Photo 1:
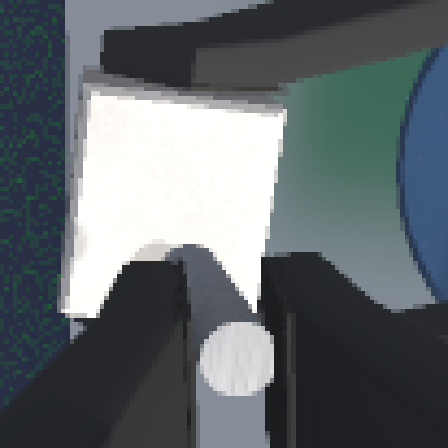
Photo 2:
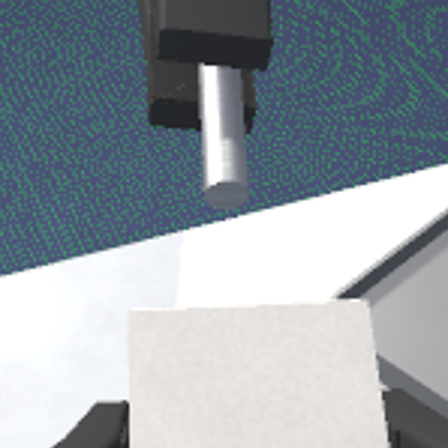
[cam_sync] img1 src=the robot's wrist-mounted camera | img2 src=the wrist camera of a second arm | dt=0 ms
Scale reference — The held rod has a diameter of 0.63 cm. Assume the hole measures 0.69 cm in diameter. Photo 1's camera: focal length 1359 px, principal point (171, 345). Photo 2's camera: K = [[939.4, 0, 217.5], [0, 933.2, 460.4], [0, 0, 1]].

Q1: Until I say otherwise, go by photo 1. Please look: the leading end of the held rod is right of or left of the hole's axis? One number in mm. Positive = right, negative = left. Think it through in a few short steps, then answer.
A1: Tip at (189, 274), hole at (157, 269)
Gap along the axis ≈ 26.6 mm
Pushed straight in, it lands at (171, 223)
Its miss has a component of 14.3 px right
Scale that way ≈ 8.27 px/mm
Offset = 14.3 / 8.27 = 1.7 mm
So: +1.7
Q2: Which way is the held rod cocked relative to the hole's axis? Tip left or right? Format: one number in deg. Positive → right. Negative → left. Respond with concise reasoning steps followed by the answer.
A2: Tip at (189, 274)
20 mm back along its center line: (220, 326)
If it were straight, that would be at (208, 327)
The difference has a component of 12.3 px right
At about 11.41 px/mm, that's 12.3 / 11.41 = 1.1 mm
Its rear end leans asin(1.1 / 20) = 3° that way, so its tip points left
So: -3
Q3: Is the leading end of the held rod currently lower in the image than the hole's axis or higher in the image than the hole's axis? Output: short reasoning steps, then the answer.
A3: Tip at (189, 274), hole at (157, 269)
Gap along the axis ≈ 26.6 mm
Pushed straight in, it lands at (171, 223)
Its miss has a component of 45.8 px up in the image
Scale that way ≈ 8.13 px/mm
Offset = 45.8 / 8.13 = 5.6 mm
So: Higher
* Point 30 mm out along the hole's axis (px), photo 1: (174, 337)
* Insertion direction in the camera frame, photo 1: [-0.07, -0.28, 0.96]
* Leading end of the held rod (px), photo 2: (226, 195)
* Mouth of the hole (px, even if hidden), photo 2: (192, 360)
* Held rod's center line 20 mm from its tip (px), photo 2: (220, 88)
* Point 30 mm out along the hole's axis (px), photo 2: (184, 183)
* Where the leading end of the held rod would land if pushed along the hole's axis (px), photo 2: (237, 353)
